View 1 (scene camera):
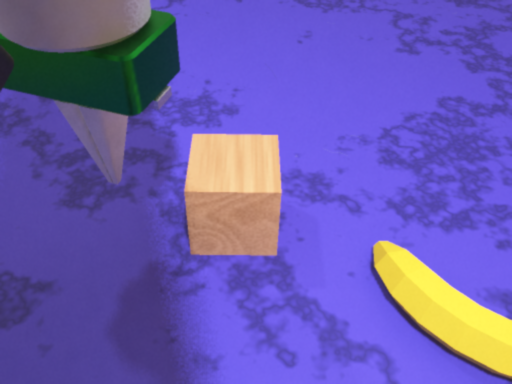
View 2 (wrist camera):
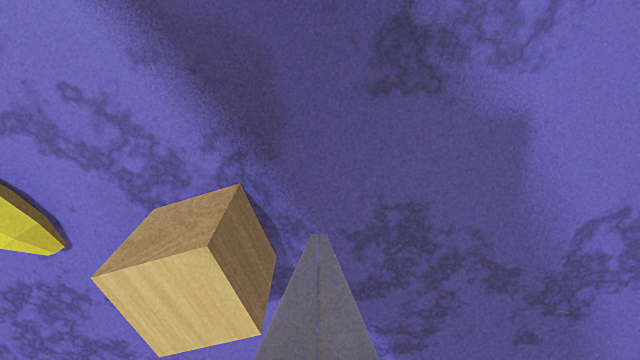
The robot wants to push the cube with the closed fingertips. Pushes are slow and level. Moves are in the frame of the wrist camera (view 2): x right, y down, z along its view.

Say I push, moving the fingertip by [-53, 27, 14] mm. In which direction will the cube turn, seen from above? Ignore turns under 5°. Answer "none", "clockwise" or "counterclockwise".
none

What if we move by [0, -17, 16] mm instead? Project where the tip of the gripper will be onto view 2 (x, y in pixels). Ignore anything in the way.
[319, 196]

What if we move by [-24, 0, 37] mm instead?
[276, 224]
